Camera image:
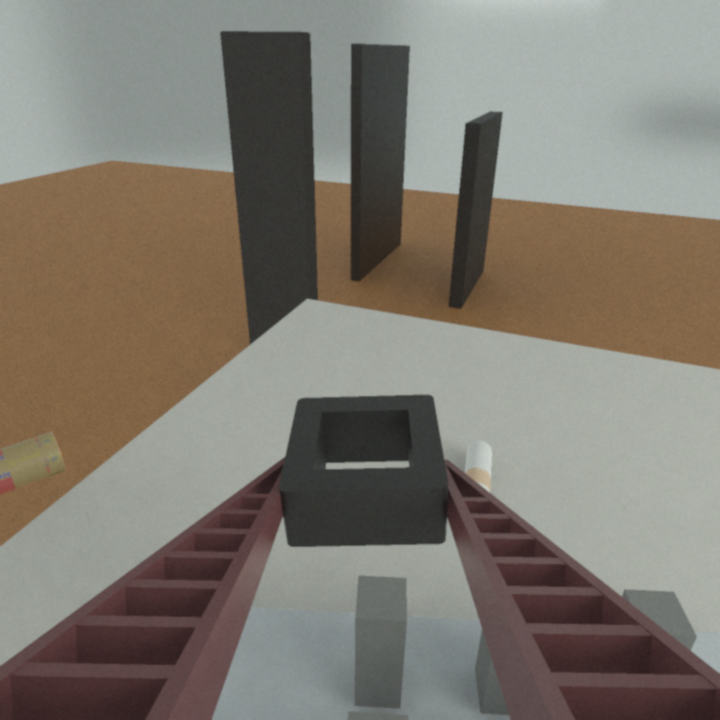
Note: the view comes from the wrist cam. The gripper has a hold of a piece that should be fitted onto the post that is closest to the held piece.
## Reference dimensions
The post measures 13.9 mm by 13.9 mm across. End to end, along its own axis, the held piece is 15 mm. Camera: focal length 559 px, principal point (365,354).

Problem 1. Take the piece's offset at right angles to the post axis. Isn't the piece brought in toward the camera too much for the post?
Yes
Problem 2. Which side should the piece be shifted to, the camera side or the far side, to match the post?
The far side, 5 mm.
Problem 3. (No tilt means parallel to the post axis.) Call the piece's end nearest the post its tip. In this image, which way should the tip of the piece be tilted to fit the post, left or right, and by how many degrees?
Left, 3 degrees
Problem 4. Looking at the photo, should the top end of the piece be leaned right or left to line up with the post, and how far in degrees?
Right, 3°
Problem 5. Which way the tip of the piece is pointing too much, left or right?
It points too much to the right.
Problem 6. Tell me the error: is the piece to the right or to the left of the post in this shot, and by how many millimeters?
To the left, 5 millimeters
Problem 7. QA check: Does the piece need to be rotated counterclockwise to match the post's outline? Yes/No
No
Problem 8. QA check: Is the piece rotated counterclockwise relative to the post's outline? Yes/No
Yes
